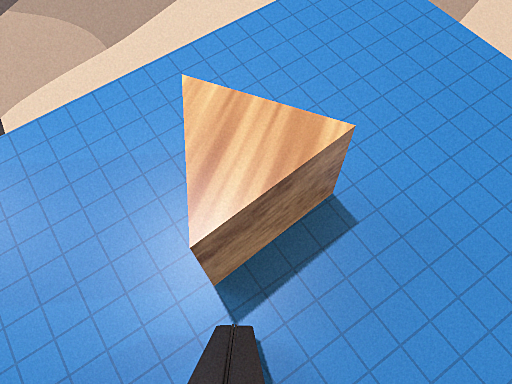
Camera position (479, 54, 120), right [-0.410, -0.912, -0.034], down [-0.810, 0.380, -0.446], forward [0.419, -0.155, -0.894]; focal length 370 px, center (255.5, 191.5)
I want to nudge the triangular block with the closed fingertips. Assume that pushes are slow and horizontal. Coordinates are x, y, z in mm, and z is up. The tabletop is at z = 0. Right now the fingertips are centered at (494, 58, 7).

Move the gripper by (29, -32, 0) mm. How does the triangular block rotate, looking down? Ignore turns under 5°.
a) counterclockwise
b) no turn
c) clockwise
a
